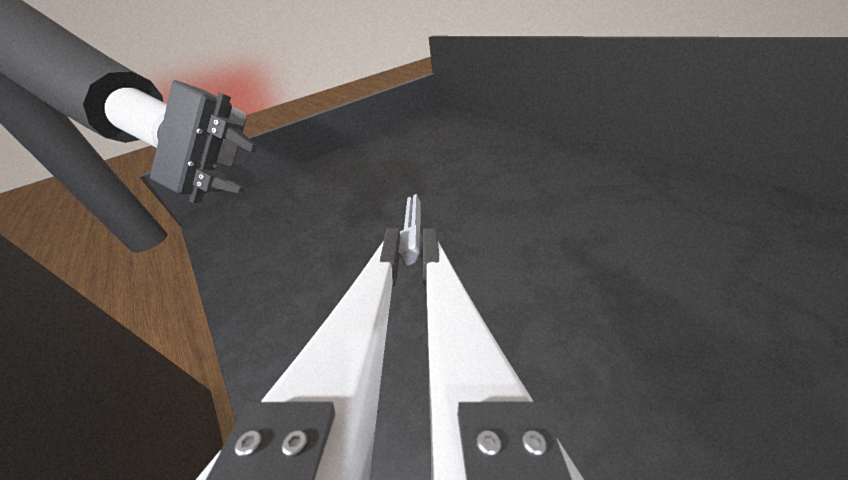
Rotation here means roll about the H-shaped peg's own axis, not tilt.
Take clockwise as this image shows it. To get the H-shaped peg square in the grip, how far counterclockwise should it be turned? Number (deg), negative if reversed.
-25
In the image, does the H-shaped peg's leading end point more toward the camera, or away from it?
Away
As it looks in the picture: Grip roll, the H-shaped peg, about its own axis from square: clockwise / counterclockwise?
Counterclockwise
